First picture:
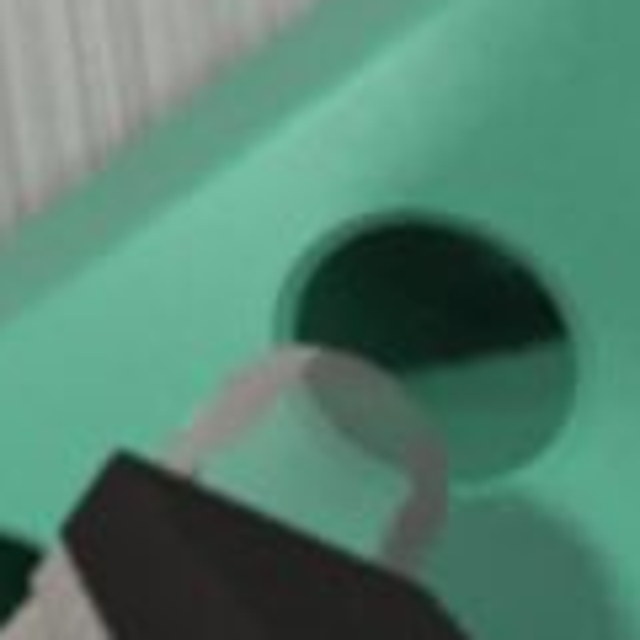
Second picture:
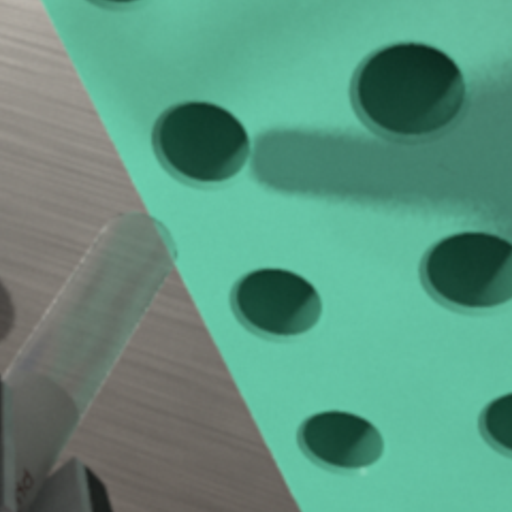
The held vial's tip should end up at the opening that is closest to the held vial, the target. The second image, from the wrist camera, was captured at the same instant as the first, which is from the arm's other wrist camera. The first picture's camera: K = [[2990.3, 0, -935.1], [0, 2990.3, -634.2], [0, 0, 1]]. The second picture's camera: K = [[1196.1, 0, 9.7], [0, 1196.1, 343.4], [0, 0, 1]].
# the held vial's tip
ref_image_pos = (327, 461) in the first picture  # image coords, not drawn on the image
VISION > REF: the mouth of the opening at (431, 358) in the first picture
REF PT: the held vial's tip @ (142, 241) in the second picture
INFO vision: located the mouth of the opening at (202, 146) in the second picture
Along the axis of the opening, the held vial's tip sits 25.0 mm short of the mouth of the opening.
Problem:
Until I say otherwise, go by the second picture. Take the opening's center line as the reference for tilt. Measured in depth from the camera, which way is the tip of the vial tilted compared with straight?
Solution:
Toward the camera
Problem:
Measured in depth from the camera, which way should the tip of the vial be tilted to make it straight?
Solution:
Away from the camera
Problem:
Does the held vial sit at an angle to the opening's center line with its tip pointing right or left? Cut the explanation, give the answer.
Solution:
Right
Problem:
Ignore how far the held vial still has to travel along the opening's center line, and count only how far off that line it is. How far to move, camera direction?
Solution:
2.9 mm toward the camera.
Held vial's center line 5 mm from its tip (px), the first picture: (309, 486)
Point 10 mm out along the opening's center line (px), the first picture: (413, 411)
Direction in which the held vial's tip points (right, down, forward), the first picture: [0.54, 0.05, 0.84]
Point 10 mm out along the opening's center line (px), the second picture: (185, 179)
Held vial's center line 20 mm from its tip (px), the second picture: (90, 322)
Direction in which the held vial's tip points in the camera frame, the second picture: [0.45, -0.65, 0.62]
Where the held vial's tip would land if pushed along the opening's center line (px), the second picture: (187, 155)
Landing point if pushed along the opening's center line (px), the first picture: (380, 322)
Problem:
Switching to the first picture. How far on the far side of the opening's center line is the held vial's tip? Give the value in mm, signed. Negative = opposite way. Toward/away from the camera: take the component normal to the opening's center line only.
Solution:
-0.8
